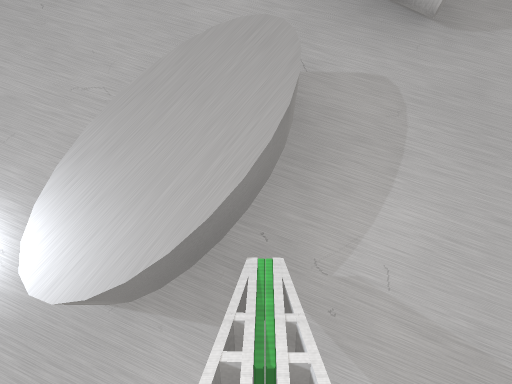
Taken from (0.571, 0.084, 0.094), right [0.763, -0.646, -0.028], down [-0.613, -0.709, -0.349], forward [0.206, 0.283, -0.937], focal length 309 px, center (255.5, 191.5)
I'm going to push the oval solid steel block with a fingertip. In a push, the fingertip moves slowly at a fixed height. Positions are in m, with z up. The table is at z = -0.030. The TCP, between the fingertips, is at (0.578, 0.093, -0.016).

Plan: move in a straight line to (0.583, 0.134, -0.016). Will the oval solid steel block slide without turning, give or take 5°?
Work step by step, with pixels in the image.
The push goes from (265, 272) to (203, 180).
In the image, it goes mostly up.
The center of mass is at (187, 155).
The push's line passes through the center of mass.
Pushing up, through the center of mass, slides it with almost no turn.
Answer: Yes
